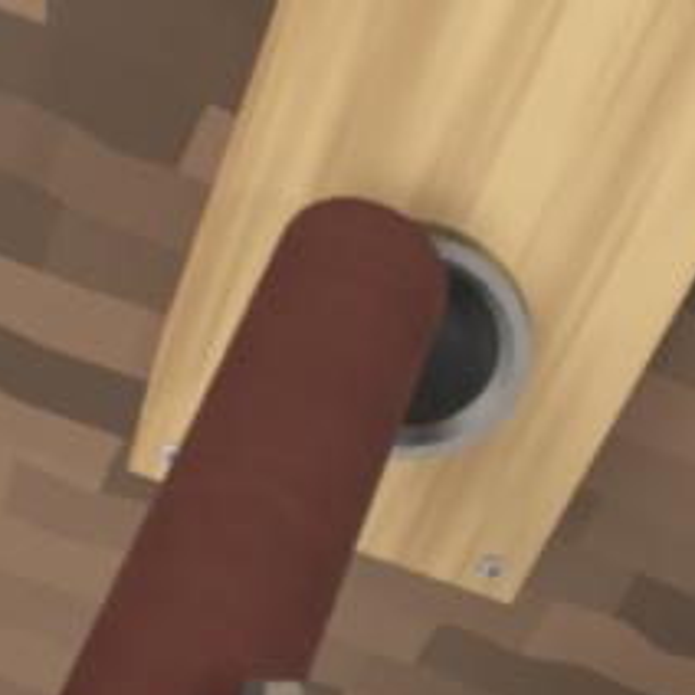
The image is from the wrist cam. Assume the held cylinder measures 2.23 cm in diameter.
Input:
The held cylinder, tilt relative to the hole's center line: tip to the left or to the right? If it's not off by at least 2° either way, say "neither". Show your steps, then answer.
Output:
Tip at (361, 275)
50 mm back along its center line: (247, 544)
If it were straight, that would be at (338, 501)
The difference has a component of 89.1 px to the left
At about 9.38 px/mm, that's 89.1 / 9.38 = 9.5 mm
Its tail end leans asin(9.5 / 50) = 11° that way, so its tip points to the right
Final answer: Right
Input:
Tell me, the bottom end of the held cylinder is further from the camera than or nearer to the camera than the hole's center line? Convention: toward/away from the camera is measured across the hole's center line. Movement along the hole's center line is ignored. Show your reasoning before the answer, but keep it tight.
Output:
Tip at (361, 275), hole at (404, 352)
Gap along the axis ≈ 9.7 mm
Pushed straight in, it lands at (365, 239)
Its miss has a component of 108.2 px nearer to the camera
Scale that way ≈ 6.87 px/mm
Offset = 108.2 / 6.87 = 15.7 mm
Final answer: Nearer
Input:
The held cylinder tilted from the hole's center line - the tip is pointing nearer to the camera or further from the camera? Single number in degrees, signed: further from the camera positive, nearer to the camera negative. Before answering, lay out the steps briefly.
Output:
If it were straight, the held cylinder would be seen about 28° from end-on
It's seen about 38° from end-on
Its tail end leans 38 - 28 = 10° further from the camera, so its tip points nearer to the camera
Final answer: -10
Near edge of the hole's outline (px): (413, 264)
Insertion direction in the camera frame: [0.01, -0.69, 0.73]
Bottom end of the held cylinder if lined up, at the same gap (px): (402, 389)
